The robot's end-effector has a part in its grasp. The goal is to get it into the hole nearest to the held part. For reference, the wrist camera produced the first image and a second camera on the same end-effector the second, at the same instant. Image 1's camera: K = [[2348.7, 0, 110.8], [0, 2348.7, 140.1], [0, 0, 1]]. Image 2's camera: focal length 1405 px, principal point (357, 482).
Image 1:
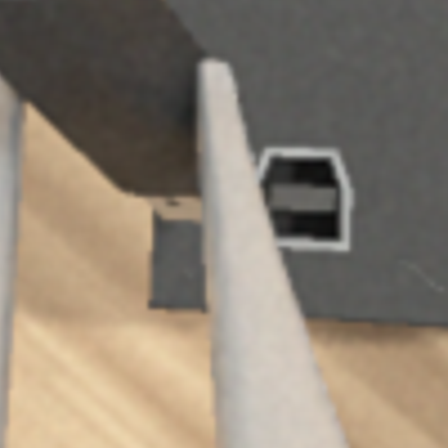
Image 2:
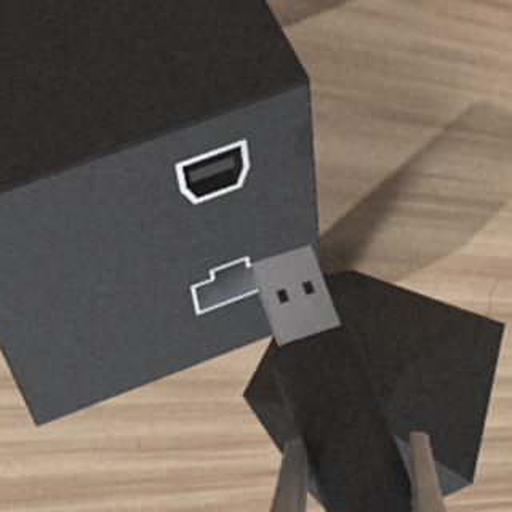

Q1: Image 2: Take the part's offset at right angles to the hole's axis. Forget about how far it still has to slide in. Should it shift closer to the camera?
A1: Yes

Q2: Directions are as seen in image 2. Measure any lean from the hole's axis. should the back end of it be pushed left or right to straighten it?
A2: right

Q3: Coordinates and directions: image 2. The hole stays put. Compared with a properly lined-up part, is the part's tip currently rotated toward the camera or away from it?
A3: The tip is rotated 15° toward the camera.

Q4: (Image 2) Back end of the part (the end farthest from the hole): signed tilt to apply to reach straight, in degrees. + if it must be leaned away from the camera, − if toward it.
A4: -15°

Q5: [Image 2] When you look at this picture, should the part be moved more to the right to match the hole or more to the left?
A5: left

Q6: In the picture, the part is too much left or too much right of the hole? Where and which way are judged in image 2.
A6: Too much right

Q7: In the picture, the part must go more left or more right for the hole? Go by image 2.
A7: More left
